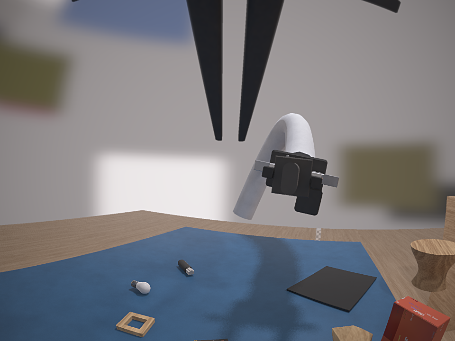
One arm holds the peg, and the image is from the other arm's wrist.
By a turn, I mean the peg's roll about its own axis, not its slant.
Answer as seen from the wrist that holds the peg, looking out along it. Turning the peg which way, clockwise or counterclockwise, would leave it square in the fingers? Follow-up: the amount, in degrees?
Counterclockwise, 5 degrees

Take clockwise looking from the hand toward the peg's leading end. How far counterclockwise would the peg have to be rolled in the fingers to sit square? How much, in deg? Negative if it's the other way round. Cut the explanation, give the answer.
+5

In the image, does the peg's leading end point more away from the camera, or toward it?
Toward

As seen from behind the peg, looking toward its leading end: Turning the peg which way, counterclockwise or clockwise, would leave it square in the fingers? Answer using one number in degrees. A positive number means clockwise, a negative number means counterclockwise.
-5

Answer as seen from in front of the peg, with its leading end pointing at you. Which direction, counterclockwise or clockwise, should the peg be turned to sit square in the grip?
Clockwise
